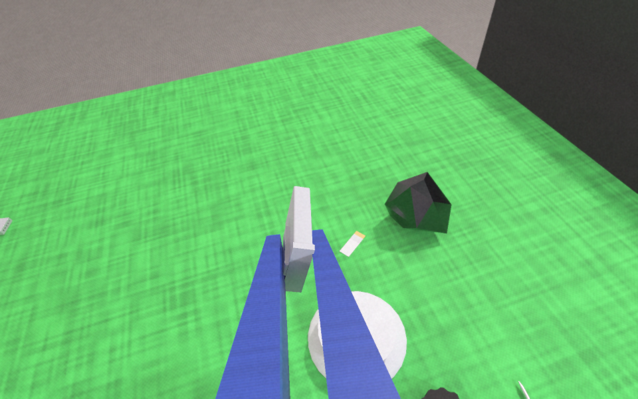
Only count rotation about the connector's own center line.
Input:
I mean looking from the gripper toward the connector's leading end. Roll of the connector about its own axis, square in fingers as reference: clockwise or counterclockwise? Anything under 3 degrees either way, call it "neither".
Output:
clockwise
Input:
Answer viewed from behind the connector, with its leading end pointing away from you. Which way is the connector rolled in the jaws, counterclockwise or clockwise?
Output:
clockwise
